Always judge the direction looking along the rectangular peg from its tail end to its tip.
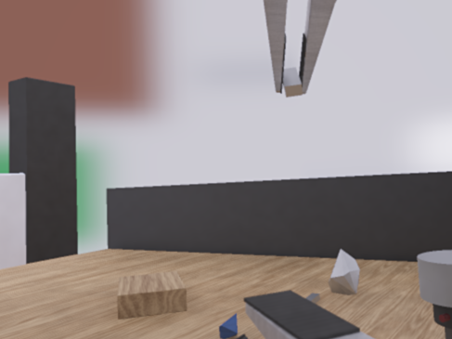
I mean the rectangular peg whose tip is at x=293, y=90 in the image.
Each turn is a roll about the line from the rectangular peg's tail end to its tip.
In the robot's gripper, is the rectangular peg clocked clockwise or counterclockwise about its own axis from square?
Clockwise

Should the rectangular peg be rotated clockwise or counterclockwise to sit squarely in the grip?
Counterclockwise
